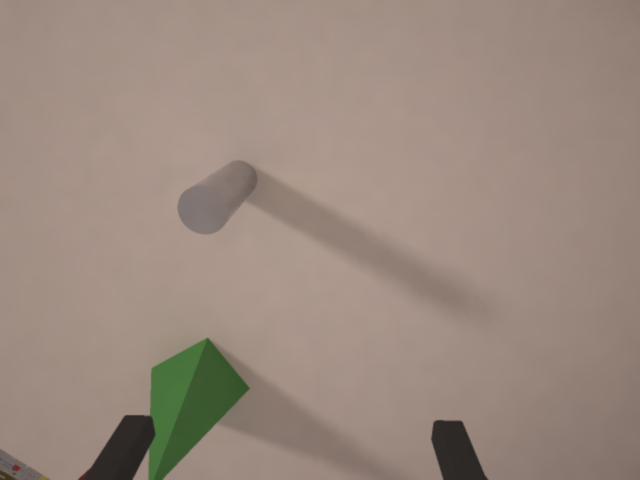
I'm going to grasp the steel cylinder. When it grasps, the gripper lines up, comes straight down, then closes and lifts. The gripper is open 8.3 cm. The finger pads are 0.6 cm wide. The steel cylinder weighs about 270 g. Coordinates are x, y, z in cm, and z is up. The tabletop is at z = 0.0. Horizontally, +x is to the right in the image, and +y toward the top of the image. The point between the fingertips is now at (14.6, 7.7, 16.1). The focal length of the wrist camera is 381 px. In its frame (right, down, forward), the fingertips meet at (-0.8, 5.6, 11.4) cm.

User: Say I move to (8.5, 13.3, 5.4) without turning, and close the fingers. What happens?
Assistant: A finger catches its edge, and pushes it aside.

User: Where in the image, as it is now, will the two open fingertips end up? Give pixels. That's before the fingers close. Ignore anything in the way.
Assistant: (109, 174) and (269, 174)
